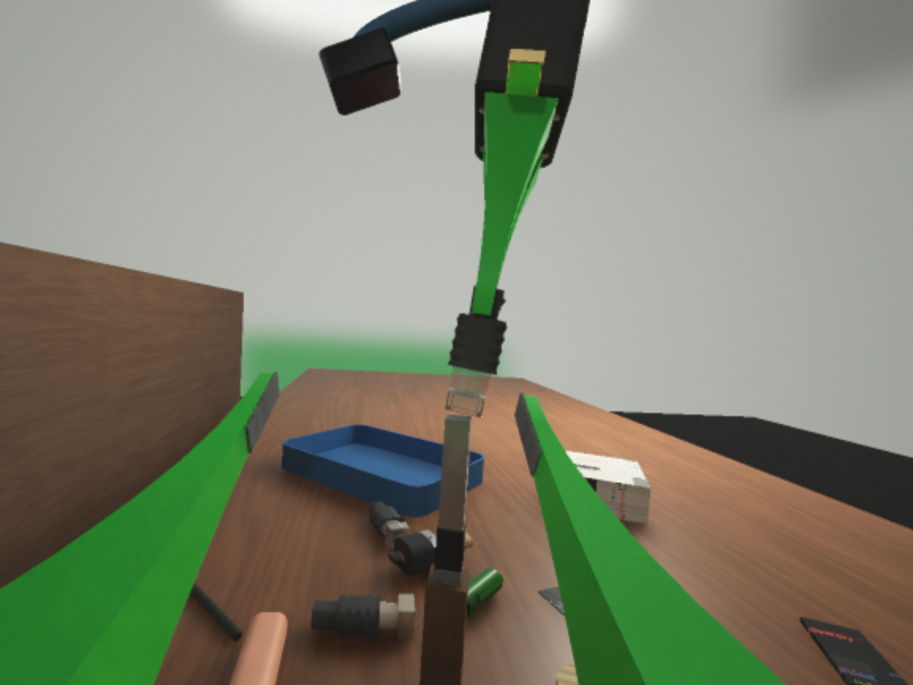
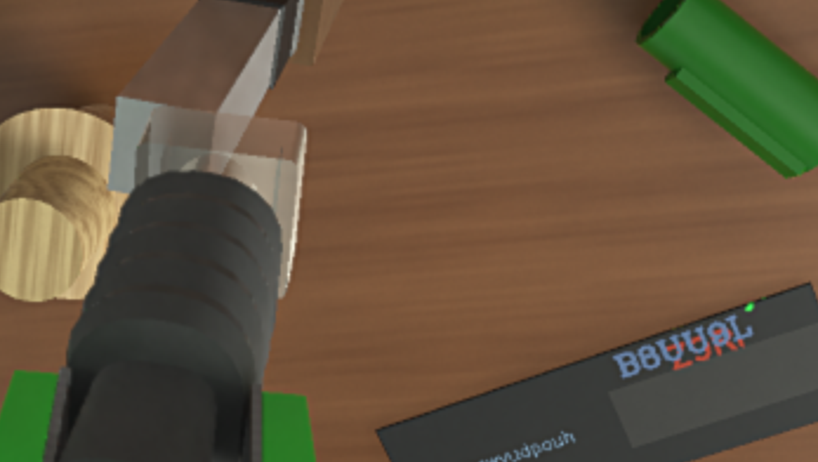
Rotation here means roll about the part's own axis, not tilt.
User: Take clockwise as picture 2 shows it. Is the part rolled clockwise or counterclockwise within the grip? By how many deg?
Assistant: counterclockwise, 2 degrees
